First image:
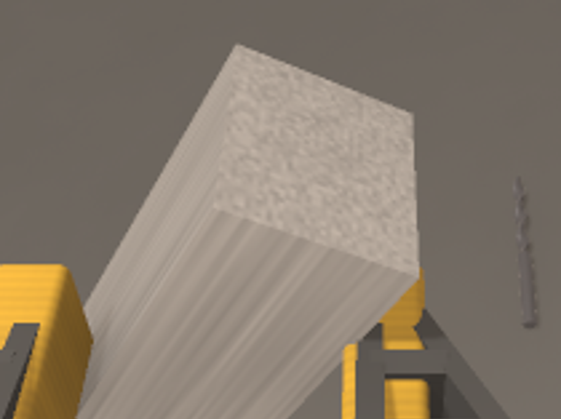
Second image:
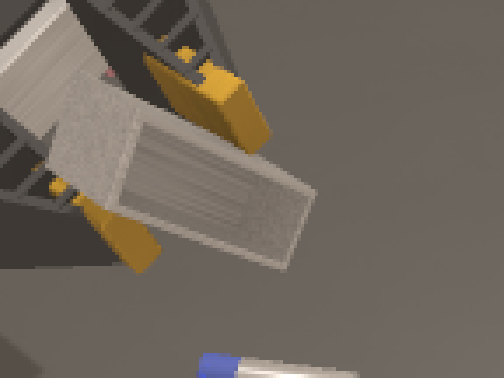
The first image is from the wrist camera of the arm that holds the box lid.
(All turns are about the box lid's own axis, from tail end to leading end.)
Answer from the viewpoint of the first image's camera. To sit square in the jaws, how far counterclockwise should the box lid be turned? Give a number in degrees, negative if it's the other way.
+29
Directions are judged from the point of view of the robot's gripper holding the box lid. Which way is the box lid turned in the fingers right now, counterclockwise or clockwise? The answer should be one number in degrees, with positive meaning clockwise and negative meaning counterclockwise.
+29
